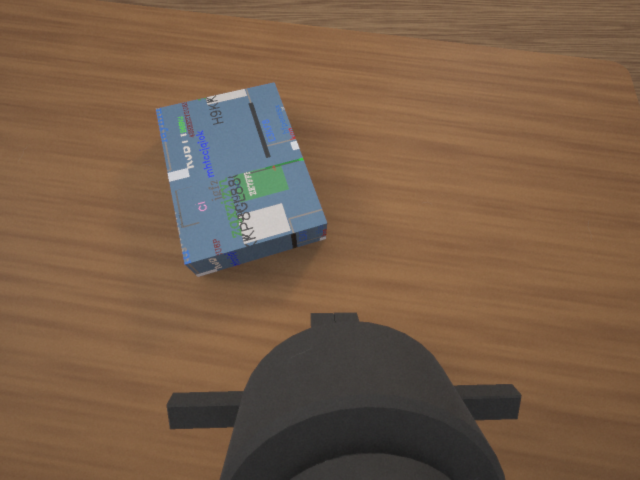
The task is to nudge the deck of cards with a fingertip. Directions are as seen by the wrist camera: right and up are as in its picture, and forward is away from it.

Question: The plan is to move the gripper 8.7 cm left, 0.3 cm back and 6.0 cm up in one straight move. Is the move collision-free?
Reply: Yes

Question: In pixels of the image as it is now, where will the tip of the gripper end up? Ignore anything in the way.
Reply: (137, 188)

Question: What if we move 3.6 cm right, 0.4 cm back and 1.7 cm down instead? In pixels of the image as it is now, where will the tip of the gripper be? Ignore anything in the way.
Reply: (415, 362)

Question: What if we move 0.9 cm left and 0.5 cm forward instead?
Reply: (313, 318)
